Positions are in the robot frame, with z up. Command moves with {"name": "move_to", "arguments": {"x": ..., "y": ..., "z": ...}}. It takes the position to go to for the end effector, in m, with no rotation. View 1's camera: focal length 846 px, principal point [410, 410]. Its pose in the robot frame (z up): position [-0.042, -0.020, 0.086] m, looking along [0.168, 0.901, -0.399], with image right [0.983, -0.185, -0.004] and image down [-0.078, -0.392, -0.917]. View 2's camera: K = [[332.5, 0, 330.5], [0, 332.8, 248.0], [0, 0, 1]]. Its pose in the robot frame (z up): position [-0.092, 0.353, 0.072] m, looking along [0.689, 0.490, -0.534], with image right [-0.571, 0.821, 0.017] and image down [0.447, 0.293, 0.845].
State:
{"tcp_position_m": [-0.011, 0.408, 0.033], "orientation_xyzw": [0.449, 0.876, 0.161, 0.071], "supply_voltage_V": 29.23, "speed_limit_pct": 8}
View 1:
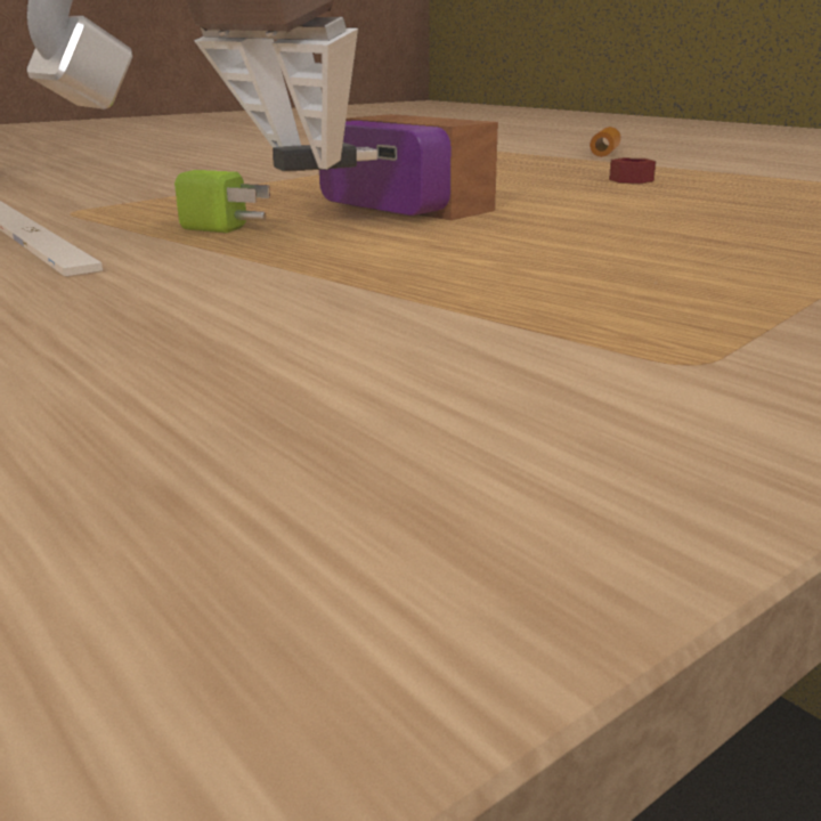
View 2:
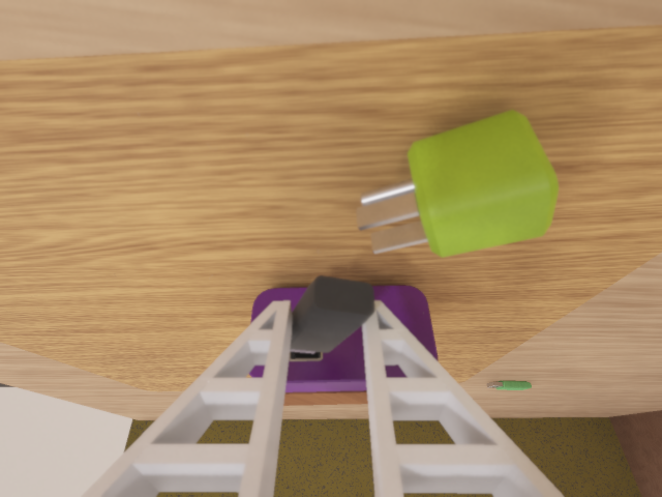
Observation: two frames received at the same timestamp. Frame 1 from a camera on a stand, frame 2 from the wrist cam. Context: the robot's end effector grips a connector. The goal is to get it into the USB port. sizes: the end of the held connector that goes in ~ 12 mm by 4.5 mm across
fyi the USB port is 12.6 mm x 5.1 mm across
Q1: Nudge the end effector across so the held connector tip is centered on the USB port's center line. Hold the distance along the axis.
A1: {"name": "move_to", "arguments": {"x": -0.012, "y": 0.409, "z": 0.032}}

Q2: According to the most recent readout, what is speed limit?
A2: 8%
